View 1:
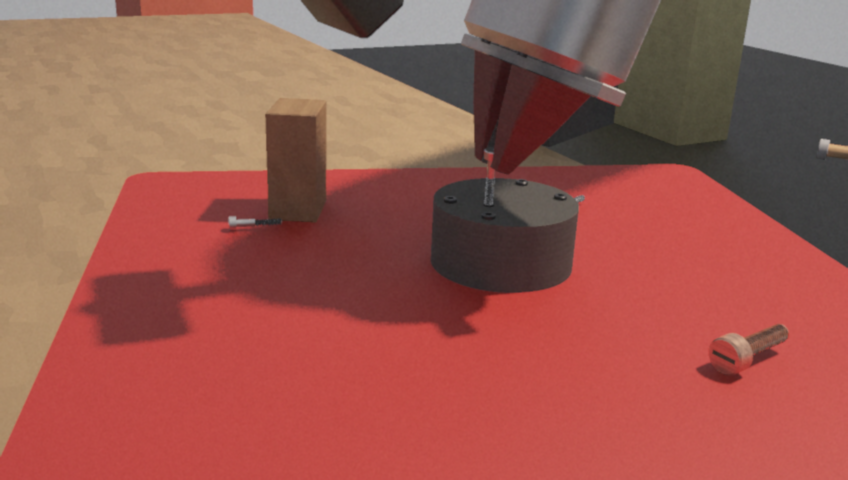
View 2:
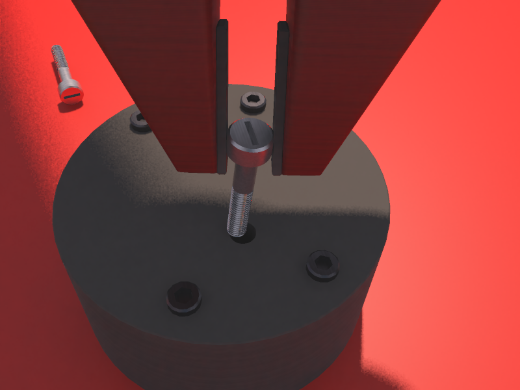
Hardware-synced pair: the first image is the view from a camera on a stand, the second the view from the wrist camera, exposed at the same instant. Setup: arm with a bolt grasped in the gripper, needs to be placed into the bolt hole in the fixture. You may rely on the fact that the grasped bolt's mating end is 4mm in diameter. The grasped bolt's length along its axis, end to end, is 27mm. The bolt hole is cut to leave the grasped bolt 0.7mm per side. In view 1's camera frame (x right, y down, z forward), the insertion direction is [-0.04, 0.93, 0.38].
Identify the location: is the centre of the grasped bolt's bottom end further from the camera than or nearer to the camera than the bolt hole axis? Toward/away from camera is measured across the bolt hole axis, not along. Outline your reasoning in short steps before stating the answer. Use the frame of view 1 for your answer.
View 1: bottom at (488, 203), bolt hole at (488, 205)
View 2: bottom at (236, 229), bolt hole at (242, 232)
Let g be the gap along the axis, d the offset away from view 1's camera, and s the offset to the right in view 1
s ≈ -0.1 mm
In view 1 it looks 0.8 mm out along the axis: 0.94 g + 0.33 d = 0.8
In view 2 it looks -1.2 mm across the axis (right is positive): -0.87 d + 0.49 s = -1.2
Solving: g = 0.4 mm, d = 1.3 mm
Final answer: further
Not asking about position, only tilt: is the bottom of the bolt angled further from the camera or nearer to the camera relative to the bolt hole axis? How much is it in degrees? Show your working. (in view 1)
If it were straight, the bolt would be seen about 71° from end-on
It's seen about 65° from end-on
Its rear end leans 71 - 65 = 6° nearer to the camera, so its bottom points further from the camera
Final answer: 6° further
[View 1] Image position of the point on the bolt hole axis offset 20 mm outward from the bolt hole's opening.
(491, 164)
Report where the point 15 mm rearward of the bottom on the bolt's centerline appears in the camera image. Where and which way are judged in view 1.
(490, 174)
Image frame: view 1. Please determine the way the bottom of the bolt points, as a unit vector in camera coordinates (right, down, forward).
[-0.03, 0.88, 0.46]
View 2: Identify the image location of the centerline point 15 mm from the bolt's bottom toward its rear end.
(243, 181)
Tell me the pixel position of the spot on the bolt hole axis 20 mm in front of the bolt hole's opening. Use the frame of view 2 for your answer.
(243, 162)
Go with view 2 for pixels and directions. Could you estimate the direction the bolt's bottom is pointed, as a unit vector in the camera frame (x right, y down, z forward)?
[-0.12, 0.61, 0.79]
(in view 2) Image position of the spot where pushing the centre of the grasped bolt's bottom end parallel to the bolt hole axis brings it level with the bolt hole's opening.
(236, 230)
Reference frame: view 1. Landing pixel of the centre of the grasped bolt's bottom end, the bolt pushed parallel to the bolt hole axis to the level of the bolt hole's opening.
(488, 204)
